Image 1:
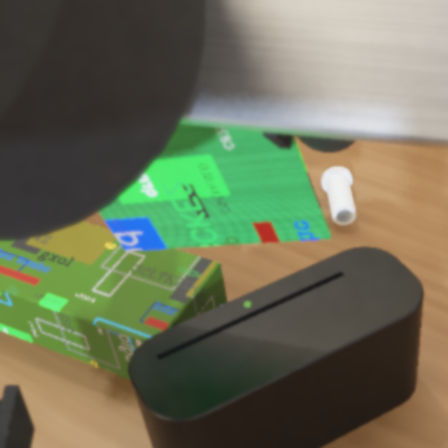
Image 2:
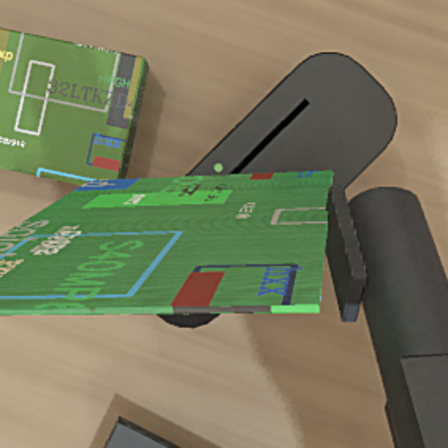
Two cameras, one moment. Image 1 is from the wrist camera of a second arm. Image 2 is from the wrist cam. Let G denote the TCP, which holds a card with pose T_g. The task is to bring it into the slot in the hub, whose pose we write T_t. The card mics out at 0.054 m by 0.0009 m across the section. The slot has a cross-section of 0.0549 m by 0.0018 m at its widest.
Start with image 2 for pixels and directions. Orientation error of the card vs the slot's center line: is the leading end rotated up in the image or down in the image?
up
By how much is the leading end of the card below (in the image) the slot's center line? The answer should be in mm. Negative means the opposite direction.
-0.5
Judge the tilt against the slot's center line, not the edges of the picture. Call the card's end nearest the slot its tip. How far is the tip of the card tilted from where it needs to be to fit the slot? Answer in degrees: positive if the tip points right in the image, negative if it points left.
+11°
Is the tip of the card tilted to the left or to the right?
The tip is tilted to the right.
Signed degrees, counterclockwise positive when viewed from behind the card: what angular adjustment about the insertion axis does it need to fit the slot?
+41
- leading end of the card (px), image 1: (224, 244)
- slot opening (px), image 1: (254, 313)
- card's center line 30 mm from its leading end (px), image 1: (176, 155)
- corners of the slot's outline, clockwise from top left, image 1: (158, 354), (339, 271), (343, 275), (161, 359)
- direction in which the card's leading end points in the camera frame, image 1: [0.29, 0.61, 0.74]
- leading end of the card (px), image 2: (207, 177)
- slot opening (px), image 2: (228, 178)
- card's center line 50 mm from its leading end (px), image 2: (156, 234)
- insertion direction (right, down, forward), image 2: [0.01, 0.09, 1.00]
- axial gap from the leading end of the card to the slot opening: 22.7 mm
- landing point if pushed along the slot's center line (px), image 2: (206, 176)
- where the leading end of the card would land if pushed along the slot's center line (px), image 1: (234, 309)
